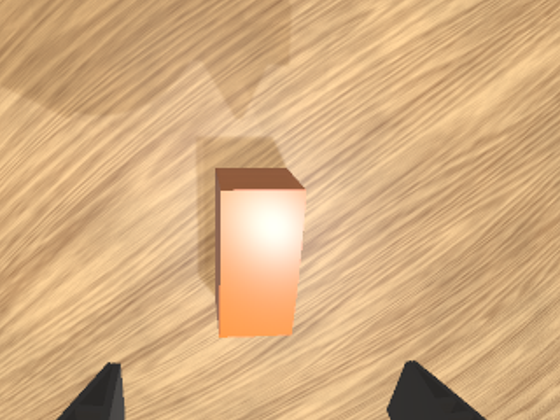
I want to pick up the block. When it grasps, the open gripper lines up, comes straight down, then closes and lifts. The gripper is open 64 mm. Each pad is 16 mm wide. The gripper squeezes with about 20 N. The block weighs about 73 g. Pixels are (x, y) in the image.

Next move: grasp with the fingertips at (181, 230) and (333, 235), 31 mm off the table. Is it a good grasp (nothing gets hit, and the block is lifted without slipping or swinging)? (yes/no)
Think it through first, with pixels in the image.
Way in: clear.
The fingers overlap it by 5 mm from their tips.
Width at the pads: 33 mm
Once gripped, the pads press on it head-on.
Weight: about 73 g
Center of mass: (254, 251), 14 mm horizontally from the middle of where it's gripped
The pads can hold that.
Answer: yes
